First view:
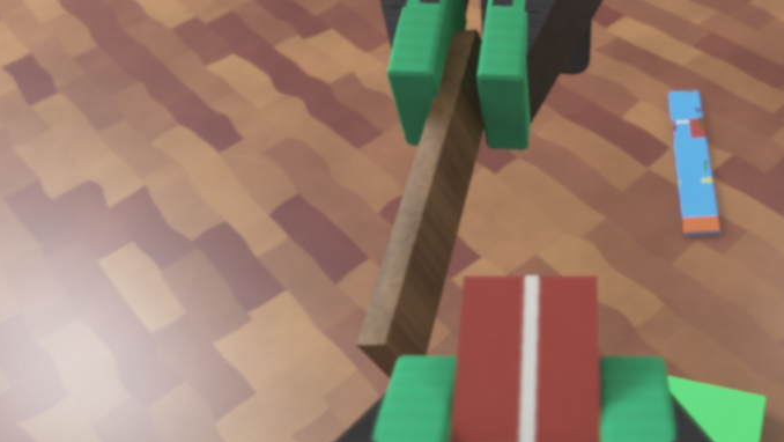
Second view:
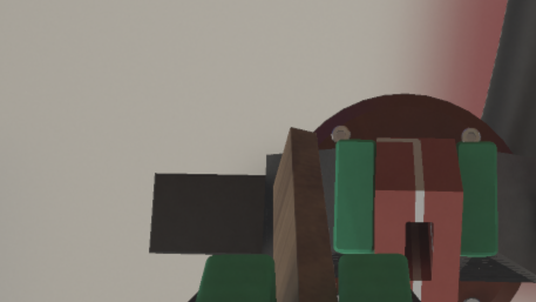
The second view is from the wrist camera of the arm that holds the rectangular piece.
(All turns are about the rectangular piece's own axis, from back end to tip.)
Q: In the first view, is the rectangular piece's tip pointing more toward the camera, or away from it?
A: Toward
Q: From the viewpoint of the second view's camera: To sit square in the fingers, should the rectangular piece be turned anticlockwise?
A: Yes
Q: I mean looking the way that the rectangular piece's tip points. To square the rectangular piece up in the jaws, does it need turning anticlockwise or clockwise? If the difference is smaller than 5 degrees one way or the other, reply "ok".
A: Anticlockwise
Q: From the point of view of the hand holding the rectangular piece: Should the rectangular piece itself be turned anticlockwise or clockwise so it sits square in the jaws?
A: Anticlockwise
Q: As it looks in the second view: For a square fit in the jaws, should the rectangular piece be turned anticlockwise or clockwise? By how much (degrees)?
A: 16 degrees anticlockwise
